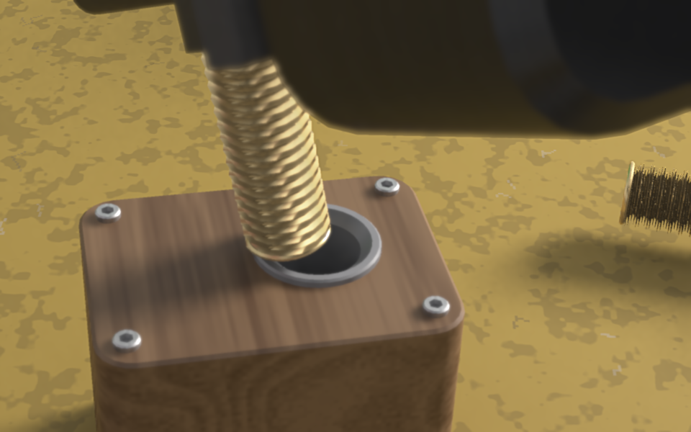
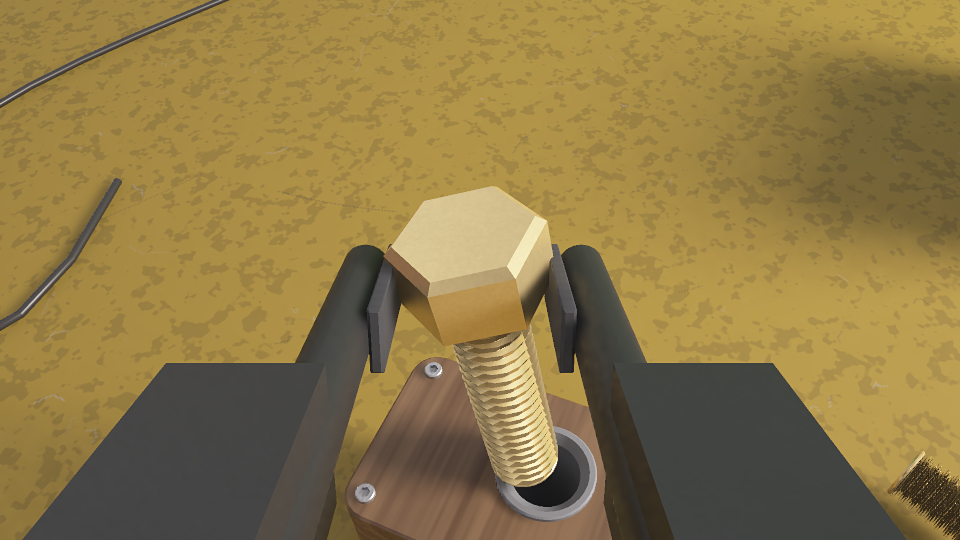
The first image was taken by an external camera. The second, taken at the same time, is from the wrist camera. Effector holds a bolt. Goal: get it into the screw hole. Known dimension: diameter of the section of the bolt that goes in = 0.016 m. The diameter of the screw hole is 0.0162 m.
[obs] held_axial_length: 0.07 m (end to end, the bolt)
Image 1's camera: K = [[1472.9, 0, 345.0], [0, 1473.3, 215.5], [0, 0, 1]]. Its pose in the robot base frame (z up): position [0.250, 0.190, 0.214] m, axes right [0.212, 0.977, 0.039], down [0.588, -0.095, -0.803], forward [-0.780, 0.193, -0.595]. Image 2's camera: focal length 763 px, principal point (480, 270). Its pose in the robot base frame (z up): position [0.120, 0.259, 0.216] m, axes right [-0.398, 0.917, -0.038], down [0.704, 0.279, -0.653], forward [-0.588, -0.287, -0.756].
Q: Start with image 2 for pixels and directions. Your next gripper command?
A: Tilt the bolt's top 9° to the right and 5° toward the viewer, pivoting on its tip. Move the bolt 4.8 mm to the right and 1.8 mm toward the viewer. Then push it straight in.
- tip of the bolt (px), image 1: (288, 235)
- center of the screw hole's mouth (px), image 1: (316, 240)
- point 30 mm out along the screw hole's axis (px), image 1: (321, 99)
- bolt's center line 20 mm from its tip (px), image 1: (269, 144)
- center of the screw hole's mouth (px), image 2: (545, 469)
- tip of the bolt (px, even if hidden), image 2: (525, 458)
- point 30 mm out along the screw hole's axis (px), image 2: (549, 401)
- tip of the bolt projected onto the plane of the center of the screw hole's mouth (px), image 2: (525, 461)
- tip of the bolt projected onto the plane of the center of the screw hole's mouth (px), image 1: (288, 242)
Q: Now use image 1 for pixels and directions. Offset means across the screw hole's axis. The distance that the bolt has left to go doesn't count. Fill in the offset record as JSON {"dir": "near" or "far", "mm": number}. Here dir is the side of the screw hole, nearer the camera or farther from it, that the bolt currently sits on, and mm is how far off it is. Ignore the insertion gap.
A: {"dir": "near", "mm": 0.9}
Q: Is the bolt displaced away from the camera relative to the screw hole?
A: No
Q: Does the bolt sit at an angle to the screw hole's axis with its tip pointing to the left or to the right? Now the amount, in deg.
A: 11° right
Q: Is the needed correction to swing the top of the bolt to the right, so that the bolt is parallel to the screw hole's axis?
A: yes
